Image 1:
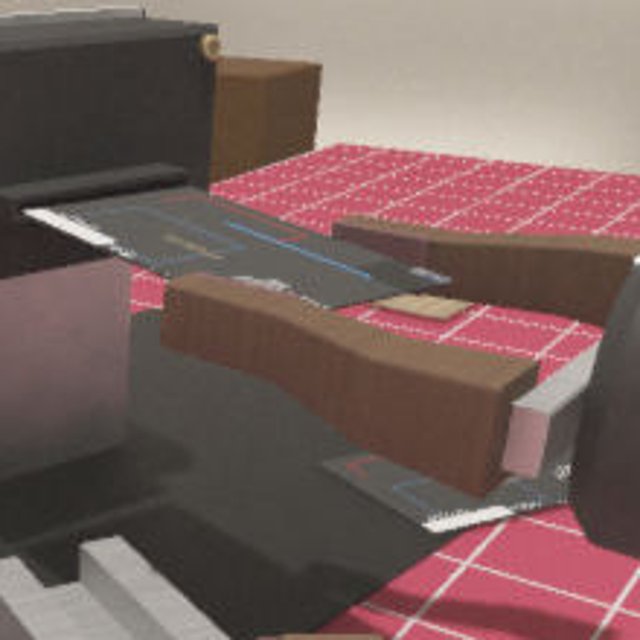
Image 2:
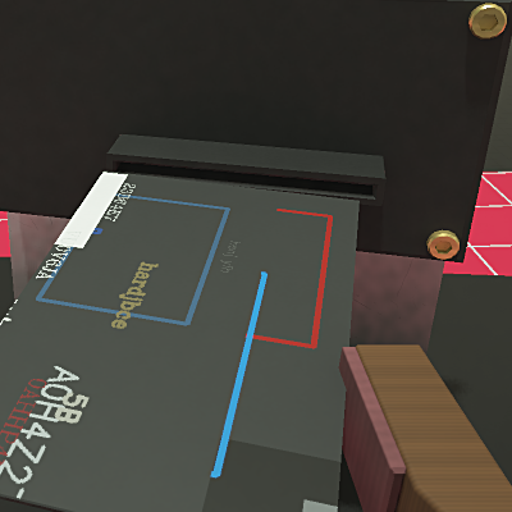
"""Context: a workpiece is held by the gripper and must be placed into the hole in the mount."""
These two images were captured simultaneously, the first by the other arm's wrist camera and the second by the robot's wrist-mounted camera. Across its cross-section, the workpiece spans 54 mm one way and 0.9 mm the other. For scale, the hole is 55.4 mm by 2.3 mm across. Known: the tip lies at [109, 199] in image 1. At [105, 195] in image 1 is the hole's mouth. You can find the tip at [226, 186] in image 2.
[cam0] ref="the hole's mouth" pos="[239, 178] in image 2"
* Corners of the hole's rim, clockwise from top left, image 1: [19, 205], [184, 178], [184, 186], [19, 214]
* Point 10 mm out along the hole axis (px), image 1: [130, 202]
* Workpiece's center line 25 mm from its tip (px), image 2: [202, 249]
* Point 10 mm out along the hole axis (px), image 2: [233, 198]
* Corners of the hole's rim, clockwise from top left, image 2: [115, 162], [373, 186], [372, 196], [115, 171]
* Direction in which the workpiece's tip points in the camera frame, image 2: [0.29, -0.49, 0.83]
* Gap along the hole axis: 4.4 mm
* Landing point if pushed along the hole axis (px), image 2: [229, 178]
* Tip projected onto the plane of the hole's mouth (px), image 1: [98, 196]

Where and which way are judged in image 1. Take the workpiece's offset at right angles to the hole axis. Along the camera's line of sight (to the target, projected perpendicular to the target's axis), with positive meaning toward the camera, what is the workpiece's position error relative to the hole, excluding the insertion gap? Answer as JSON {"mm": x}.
{"mm": 2.1}

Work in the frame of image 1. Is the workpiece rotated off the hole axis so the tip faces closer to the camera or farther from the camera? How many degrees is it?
1° farther

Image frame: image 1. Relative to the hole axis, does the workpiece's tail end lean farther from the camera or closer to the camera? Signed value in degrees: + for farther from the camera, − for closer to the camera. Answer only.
-1

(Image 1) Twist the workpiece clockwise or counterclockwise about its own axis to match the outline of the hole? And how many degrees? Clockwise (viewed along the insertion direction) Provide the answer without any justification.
0°

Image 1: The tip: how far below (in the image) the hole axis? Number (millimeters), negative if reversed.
+0.7

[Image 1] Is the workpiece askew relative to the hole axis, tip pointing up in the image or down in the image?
Up

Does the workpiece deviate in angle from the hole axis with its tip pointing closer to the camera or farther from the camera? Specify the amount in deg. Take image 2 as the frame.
4° closer

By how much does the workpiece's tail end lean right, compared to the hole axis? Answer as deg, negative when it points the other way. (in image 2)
-1
